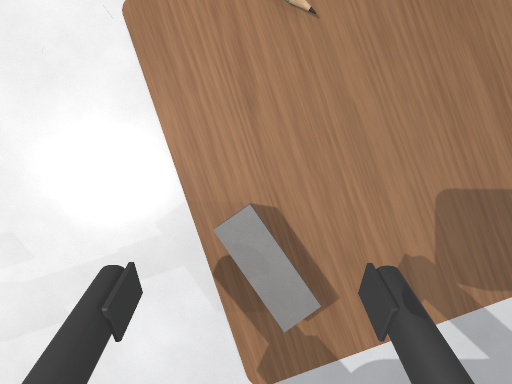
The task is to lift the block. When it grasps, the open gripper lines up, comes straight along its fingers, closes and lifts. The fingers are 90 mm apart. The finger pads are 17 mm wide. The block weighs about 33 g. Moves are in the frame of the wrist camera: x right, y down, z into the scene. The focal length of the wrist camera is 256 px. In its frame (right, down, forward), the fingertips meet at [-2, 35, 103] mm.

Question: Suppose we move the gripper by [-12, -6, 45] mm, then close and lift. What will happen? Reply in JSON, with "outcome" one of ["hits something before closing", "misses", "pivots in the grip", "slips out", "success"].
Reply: {"outcome": "success"}
